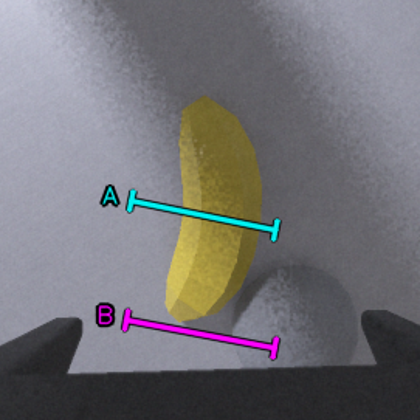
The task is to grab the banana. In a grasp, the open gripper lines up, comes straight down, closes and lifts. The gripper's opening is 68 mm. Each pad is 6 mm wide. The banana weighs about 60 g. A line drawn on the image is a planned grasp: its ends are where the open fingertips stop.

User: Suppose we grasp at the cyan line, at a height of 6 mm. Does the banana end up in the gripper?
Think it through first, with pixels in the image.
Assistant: Open fingertips: [131, 200] and [275, 230]
Way in: clear.
The fingers overlap it by 25 mm from their tips.
Width at the pads: 34 mm
Once gripped, the pads press on it head-on.
Weight: about 60 g
Center of mass: [214, 216], 1 mm horizontally from the middle of where it's gripped
The pads can hold that.
Answer: Yes
